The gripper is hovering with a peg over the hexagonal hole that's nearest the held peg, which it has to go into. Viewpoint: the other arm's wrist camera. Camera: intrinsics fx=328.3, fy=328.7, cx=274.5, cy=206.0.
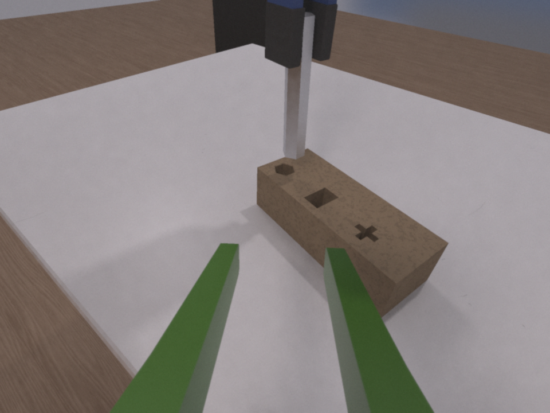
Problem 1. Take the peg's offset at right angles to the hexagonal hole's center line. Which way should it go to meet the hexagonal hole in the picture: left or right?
Left

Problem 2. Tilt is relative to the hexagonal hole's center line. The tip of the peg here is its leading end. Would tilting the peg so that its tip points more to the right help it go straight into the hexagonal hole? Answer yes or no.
no

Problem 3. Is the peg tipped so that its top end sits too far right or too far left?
left

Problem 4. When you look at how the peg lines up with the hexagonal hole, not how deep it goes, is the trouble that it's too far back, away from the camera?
No

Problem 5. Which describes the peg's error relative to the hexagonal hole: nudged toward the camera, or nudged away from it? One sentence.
It's nudged toward the camera.
